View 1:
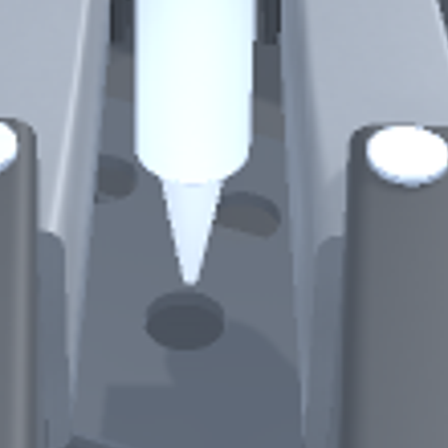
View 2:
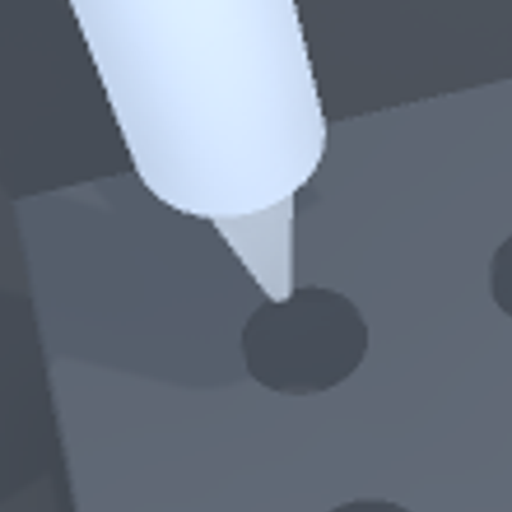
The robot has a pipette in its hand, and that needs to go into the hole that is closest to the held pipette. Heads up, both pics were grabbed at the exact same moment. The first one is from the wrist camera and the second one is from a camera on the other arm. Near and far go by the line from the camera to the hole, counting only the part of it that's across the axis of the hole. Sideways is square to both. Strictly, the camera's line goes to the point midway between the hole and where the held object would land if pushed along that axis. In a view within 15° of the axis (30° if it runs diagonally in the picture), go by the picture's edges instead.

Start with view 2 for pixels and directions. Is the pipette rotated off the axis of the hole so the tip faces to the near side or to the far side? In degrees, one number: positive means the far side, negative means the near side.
0

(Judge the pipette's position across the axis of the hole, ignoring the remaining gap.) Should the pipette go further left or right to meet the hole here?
right

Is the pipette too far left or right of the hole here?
left
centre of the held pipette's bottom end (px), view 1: (190, 278)
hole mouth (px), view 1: (184, 320)
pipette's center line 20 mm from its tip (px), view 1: (192, 128)
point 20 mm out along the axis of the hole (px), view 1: (187, 175)
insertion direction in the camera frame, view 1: [-0.02, 0.87, 0.50]
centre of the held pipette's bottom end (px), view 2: (279, 292)
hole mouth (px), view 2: (304, 340)
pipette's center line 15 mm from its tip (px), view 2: (238, 165)
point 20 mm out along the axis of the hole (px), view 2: (253, 178)
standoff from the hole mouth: 6.4 mm
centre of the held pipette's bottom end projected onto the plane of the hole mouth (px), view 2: (294, 339)
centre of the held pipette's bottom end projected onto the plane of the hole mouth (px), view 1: (189, 323)

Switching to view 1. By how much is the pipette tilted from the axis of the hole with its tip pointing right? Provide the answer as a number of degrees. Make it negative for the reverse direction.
0

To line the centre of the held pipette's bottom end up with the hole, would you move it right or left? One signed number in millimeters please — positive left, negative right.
0.5

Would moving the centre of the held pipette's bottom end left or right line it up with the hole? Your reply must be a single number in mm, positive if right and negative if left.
-0.5
